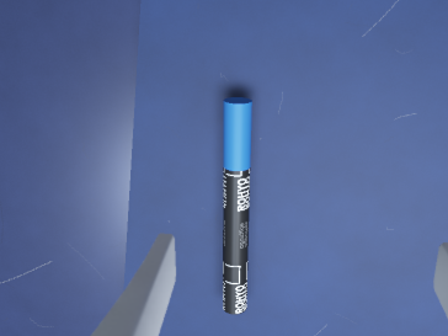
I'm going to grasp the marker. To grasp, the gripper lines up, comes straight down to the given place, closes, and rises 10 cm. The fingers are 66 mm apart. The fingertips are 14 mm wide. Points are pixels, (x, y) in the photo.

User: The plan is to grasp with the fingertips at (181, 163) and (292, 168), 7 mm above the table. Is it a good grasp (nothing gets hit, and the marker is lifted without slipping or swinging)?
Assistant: Yes
